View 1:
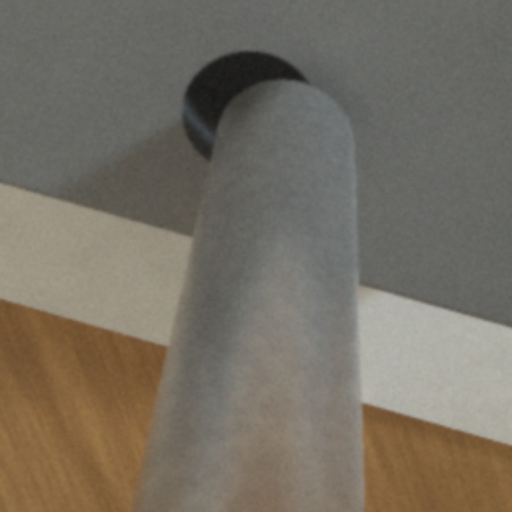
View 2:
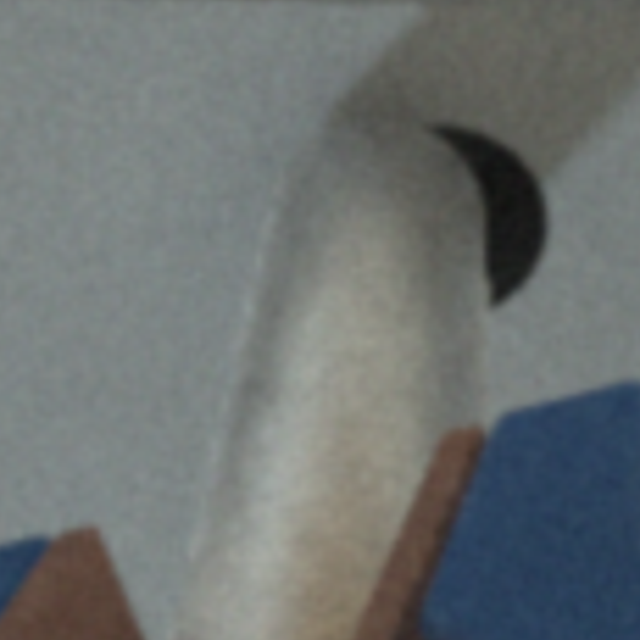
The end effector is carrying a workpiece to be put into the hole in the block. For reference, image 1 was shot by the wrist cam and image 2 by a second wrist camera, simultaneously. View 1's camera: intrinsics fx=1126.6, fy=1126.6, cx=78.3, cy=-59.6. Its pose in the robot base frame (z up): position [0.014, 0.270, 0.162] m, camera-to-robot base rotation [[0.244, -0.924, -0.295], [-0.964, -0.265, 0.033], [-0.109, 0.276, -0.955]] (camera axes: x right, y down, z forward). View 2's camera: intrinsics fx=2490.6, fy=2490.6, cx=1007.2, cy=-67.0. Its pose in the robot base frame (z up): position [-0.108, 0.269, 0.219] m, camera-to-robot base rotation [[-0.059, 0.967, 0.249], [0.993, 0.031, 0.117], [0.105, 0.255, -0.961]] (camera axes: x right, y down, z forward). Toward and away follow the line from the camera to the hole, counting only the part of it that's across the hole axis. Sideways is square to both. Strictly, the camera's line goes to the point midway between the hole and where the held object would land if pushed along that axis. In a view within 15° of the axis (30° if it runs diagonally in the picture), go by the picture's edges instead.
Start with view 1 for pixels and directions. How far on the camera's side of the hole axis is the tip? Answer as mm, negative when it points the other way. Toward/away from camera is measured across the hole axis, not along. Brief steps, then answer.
View 1: tip at x=284, y=142, hole at x=249, y=113
View 2: tip at x=377, y=219, hole at x=442, y=223
Let g be the gap along the axis, d the offset away from view 1's camera, and s the offset to the right in view 1
s ≈ 3.7 mm
In view 1 it looks 3.5 mm out along the axis: 0.42 g + 0.91 d - 0.03 s = 3.5
In view 2 it looks 1.0 mm out along the axis: 0.38 g - 0.73 d + 0.58 s = 1.0
Solving: g = 2.4 mm, d = 2.8 mm
Final answer: -2.8
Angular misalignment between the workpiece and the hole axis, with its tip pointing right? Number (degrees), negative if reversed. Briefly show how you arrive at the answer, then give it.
Tip at x=284, y=142
50 mm back along its center line: x=253, y=452
If it were straight, that would be at x=330, y=454
The difference has a component of 76.3 px left
At about 14.02 px/mm, that's 76.3 / 14.02 = 5.4 mm
Its rear end leans asin(5.4 / 50) = 6° that way, so its tip points right
Final answer: 6
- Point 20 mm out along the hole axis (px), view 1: x=256, y=199
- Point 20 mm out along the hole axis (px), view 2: x=409, y=332
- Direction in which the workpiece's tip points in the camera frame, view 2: [-0.21, -0.22, 0.95]
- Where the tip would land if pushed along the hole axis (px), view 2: x=381, y=207
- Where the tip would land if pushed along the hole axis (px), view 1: x=283, y=133
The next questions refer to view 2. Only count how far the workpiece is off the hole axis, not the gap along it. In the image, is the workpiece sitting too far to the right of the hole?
No
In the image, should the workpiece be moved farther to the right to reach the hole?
Yes
